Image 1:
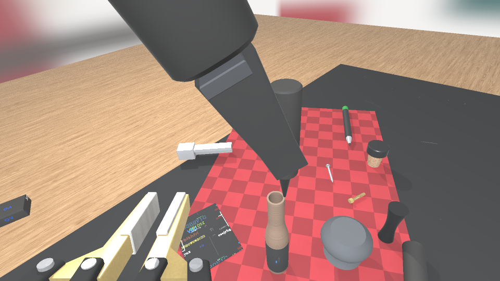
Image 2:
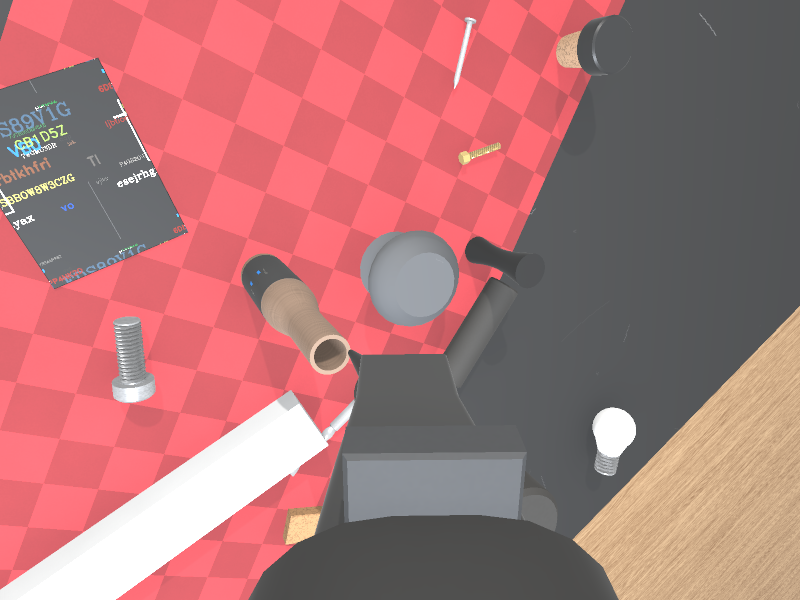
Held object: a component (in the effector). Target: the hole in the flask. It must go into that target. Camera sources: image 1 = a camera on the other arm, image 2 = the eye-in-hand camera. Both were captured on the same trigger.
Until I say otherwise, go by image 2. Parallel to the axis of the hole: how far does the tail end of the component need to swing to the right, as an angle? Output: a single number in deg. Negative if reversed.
0
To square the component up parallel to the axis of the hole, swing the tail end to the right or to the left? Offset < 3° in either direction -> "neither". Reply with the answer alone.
neither
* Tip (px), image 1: (284, 196)
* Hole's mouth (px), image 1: (275, 197)
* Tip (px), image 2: (350, 352)
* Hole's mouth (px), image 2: (330, 354)
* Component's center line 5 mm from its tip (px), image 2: (355, 357)
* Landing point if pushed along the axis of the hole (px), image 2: (350, 352)
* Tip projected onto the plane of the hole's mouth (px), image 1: (284, 196)
